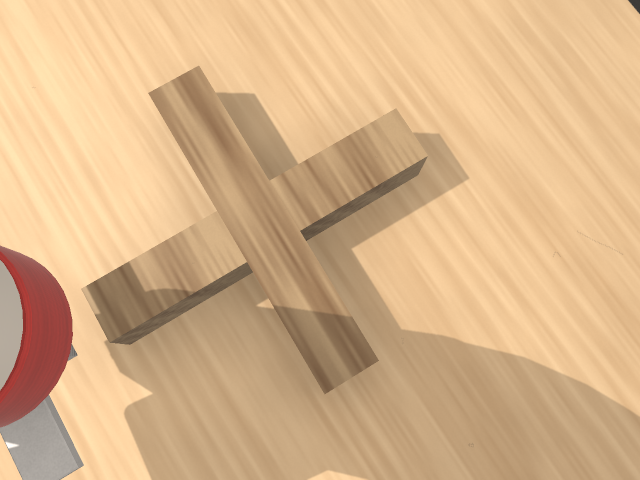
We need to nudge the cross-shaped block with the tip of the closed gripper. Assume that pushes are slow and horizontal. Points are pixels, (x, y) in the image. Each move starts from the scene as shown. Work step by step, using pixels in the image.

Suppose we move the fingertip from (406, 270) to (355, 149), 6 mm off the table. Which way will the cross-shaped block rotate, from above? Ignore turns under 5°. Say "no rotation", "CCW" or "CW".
Center of mass: (261, 227)
Looking along the push, its line passes 59 mm right of the center of mass.
Pushing on the right turns it counterclockwise.
Answer: CCW

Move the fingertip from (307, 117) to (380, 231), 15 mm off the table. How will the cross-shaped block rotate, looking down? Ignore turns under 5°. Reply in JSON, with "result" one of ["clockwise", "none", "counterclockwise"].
Center of mass: (261, 227)
Looking along the push, its line passes 48 mm left of the center of mass.
Pushing on the left turns it clockwise.
Answer: {"result": "clockwise"}

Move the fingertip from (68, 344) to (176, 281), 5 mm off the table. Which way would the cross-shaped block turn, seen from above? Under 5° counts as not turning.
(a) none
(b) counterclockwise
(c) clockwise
Center of mass: (261, 227)
The line of the push goes through the center of mass.
That leaves almost no lever to turn it.
Answer: a
